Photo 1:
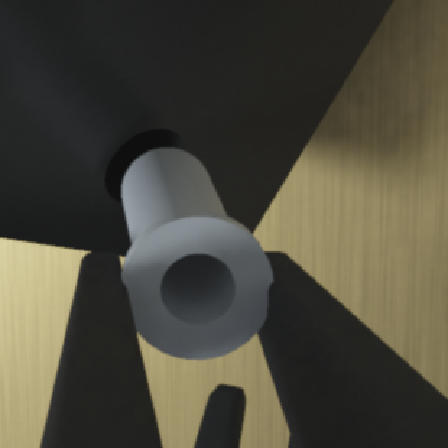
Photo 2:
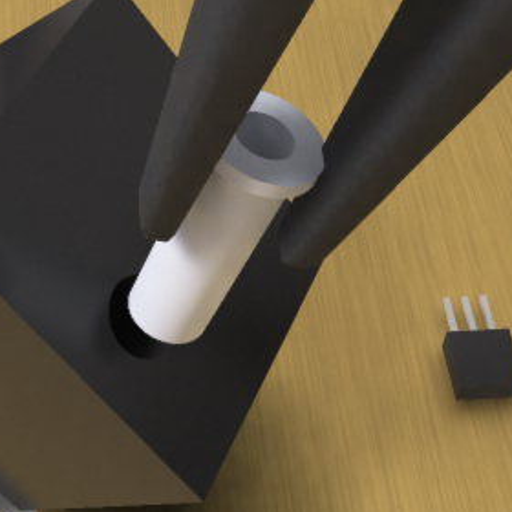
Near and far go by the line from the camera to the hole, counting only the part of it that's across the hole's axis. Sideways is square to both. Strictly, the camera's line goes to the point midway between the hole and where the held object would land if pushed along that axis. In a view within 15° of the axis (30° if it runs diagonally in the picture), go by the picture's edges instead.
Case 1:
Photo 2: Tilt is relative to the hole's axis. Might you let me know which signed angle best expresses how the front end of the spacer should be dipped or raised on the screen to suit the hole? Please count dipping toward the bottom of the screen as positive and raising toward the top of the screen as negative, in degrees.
-30°
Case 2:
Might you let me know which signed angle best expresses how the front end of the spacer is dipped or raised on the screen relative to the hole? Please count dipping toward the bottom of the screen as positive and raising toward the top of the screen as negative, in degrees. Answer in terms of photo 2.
+30°
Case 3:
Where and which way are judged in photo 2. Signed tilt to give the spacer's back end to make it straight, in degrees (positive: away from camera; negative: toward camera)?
+12°
